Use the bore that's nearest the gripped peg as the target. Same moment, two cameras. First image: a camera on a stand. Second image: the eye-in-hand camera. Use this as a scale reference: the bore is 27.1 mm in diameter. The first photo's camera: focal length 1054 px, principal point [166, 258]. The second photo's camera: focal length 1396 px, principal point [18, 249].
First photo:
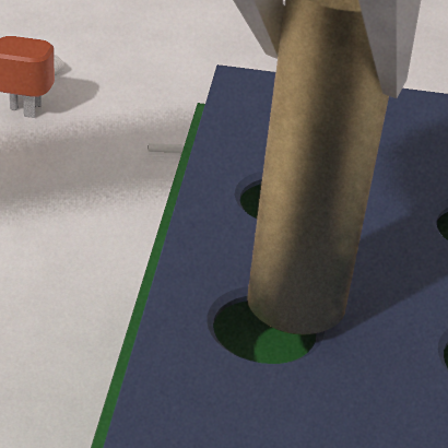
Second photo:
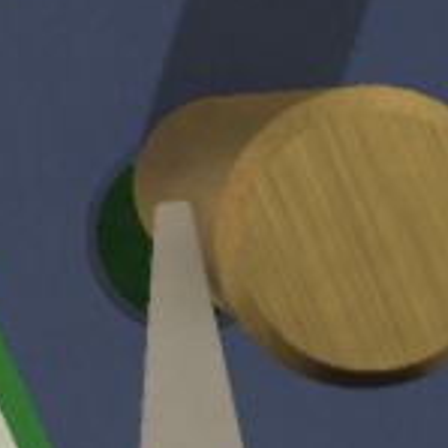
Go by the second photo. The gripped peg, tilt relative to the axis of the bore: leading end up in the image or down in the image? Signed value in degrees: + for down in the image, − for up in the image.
0
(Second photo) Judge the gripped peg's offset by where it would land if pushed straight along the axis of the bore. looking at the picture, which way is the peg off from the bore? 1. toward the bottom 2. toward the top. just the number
2
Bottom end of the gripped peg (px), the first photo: [295, 307]
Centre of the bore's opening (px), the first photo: [265, 323]
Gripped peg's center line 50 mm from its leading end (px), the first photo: [322, 143]
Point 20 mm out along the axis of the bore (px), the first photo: [274, 262]
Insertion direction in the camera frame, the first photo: [-0.05, 0.79, 0.61]
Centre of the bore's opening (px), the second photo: [187, 234]
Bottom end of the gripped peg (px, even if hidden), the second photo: [219, 184]
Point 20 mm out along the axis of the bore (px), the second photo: [204, 247]
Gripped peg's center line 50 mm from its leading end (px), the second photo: [282, 207]
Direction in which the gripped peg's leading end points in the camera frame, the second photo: [0.00, -0.10, 1.00]
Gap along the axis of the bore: 2.5 mm
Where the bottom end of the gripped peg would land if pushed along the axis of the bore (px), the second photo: [217, 183]
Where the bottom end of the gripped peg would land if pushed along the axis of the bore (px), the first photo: [294, 314]
